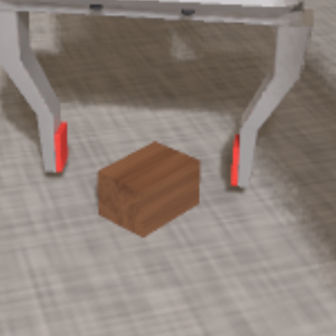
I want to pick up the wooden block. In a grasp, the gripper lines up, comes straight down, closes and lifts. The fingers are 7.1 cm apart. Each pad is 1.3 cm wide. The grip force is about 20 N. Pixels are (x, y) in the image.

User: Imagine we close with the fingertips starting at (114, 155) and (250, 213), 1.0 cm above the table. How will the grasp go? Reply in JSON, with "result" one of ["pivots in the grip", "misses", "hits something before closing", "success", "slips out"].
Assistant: {"result": "success"}
